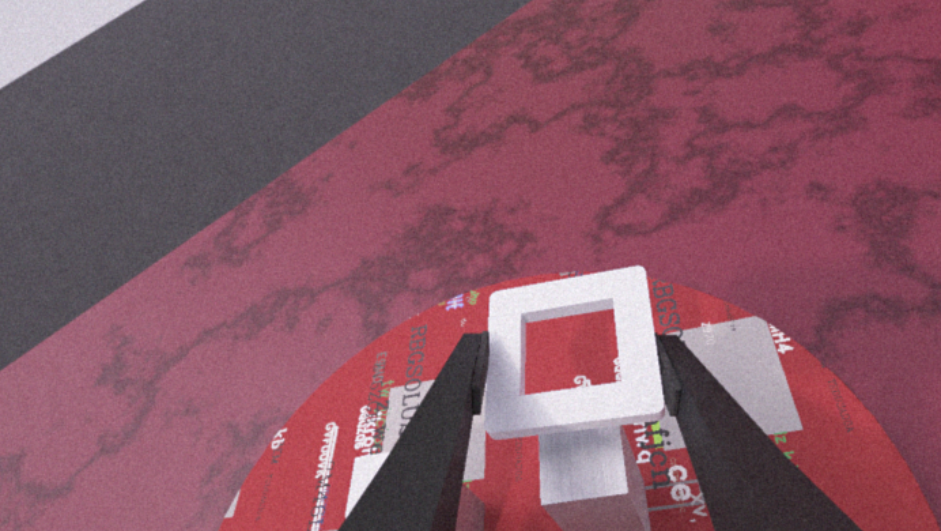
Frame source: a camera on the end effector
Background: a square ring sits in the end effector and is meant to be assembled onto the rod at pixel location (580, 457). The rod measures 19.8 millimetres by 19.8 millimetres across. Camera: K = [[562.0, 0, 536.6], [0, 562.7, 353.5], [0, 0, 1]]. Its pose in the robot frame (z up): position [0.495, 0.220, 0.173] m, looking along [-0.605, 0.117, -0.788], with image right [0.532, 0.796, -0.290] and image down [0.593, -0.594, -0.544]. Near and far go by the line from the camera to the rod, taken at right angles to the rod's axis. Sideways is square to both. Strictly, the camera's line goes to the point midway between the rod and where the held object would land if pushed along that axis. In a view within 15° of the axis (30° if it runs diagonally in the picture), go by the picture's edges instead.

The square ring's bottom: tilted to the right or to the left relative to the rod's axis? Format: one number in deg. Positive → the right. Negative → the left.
-1
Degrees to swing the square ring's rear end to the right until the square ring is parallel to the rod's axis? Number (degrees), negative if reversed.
-1
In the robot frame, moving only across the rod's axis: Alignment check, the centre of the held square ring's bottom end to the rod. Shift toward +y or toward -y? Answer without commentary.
-y
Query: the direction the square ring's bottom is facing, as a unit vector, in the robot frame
[-0.05, 0.00, -1.00]
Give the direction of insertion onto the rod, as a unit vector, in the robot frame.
[0.00, 0.00, -1.00]
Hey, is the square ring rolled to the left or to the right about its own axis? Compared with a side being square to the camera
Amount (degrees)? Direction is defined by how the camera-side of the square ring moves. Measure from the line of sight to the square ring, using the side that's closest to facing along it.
left, 17 deg
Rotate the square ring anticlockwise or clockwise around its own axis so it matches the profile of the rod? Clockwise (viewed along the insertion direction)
anticlockwise
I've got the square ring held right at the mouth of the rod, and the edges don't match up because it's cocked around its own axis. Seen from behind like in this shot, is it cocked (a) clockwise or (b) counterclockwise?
a
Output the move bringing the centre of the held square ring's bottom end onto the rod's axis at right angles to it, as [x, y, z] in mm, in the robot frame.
[18.5, -13.6, 0.0]
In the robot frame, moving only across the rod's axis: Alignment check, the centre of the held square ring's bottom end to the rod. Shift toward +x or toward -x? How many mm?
+x, 18.5 mm
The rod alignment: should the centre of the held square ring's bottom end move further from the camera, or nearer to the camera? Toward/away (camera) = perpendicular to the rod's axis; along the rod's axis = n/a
nearer
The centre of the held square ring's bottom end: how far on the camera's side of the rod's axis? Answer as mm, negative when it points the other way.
-21.1
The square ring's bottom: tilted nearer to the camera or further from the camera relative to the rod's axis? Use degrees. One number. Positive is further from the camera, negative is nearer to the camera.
3
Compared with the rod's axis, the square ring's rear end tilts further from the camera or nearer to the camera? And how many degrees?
nearer, 3 deg
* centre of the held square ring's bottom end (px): (571, 354)
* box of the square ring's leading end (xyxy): [490, 276, 666, 441]
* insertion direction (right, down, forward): [0.29, 0.54, 0.79]
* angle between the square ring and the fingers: 60 deg
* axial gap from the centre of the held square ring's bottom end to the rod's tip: 9.0 mm
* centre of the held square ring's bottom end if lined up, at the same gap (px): (571, 441)
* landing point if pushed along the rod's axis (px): (580, 373)
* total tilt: 3 deg
